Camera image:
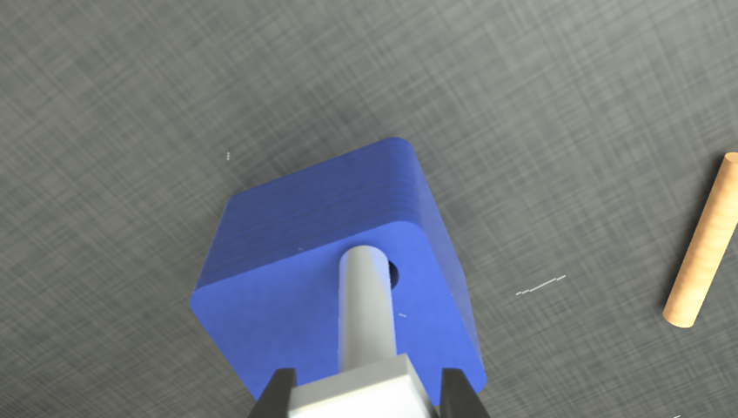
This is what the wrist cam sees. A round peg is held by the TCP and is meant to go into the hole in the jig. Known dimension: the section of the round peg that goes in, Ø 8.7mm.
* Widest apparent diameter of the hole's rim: 48 px
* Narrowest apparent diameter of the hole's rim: 38 px
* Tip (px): (363, 265)
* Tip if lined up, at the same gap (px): (375, 284)
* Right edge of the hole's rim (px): (399, 276)
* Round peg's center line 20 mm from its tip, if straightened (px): (363, 344)
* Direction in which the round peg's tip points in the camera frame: [-0.03, -0.53, 0.85]
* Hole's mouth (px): (375, 276)
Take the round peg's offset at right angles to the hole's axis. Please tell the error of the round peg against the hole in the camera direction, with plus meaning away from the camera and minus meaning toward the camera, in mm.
-4.1 mm
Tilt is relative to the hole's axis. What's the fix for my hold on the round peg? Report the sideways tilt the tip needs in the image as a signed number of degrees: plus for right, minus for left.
2°
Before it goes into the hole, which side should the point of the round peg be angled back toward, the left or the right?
It should be angled back toward the right.
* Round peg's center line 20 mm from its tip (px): (367, 346)
